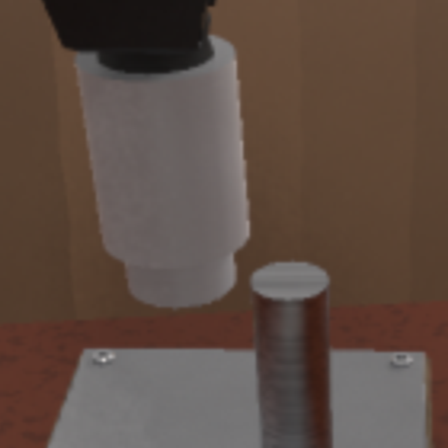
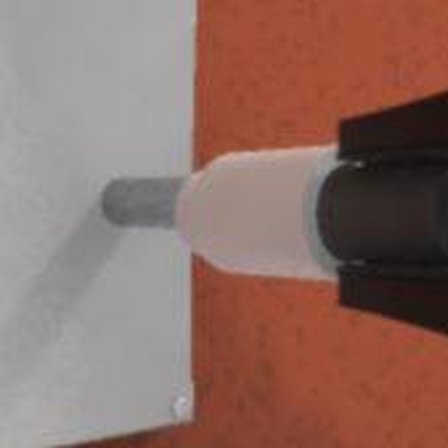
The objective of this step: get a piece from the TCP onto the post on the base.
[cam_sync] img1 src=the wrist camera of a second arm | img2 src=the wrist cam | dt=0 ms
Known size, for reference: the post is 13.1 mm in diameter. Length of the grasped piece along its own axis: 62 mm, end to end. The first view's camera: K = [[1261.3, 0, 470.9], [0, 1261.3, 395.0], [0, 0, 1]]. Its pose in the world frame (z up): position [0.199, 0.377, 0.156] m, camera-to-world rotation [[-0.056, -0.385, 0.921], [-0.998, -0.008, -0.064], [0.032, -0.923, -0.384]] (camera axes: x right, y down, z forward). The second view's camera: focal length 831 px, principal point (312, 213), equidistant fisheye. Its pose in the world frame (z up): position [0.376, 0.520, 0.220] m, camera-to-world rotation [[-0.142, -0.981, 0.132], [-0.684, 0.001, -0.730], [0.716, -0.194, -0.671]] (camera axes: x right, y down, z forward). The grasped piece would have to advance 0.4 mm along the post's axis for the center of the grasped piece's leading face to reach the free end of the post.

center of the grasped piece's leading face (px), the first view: (182, 282)
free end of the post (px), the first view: (289, 280)
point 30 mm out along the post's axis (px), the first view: (282, 111)
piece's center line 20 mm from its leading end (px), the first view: (169, 170)
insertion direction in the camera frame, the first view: [-0.04, 0.82, 0.57]
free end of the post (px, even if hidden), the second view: (269, 204)
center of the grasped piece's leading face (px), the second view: (208, 213)
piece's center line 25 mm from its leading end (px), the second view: (294, 213)
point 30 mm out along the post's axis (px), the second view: (376, 205)
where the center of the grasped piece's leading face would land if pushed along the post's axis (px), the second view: (207, 213)
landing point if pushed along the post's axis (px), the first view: (182, 284)

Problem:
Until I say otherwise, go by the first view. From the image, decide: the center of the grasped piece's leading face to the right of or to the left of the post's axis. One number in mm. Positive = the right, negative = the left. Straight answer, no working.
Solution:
-18

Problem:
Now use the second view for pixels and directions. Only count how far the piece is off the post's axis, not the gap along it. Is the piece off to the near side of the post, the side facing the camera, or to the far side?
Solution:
near
